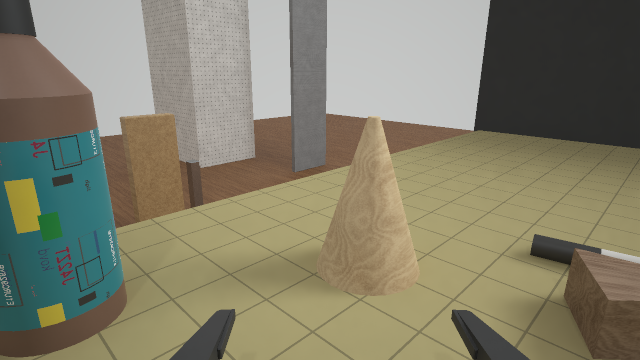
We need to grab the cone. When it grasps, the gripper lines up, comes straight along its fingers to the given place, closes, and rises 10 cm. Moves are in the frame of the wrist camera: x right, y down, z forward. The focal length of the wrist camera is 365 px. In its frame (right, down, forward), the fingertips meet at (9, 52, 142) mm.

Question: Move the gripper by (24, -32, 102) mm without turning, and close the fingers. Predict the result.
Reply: It's held firmly, and lifts cleanly.

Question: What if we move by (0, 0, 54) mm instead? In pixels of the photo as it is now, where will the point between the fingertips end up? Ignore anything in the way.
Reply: (337, 276)

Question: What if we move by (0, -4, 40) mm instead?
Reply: (338, 276)

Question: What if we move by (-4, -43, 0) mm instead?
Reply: (332, 204)

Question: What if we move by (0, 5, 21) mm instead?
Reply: (340, 307)

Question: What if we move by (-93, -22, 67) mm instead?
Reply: (174, 231)

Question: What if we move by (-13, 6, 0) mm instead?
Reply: (310, 329)

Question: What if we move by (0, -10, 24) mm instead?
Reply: (340, 272)

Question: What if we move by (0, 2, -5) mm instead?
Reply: (344, 322)
